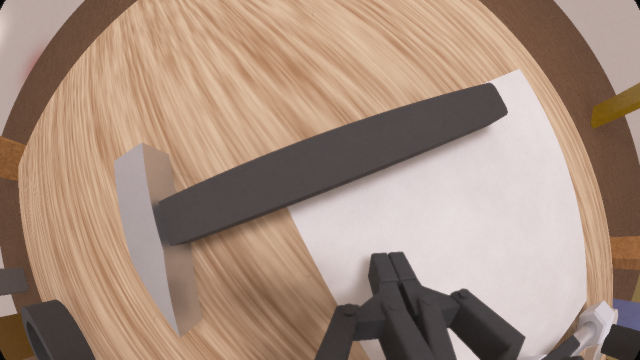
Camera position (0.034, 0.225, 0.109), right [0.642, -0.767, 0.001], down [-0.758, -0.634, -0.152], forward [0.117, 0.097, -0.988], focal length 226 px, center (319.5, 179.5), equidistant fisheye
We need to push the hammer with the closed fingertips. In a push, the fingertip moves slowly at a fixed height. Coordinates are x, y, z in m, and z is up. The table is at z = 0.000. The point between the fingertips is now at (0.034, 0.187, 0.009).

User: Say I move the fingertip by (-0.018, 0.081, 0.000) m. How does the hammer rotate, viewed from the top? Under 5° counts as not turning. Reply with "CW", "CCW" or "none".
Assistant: CCW

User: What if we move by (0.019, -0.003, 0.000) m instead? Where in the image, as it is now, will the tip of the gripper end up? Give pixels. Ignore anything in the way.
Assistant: (415, 236)

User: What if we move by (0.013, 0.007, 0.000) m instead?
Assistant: (392, 233)

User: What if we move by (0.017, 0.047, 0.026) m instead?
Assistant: (334, 156)

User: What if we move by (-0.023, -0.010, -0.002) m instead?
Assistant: (366, 311)
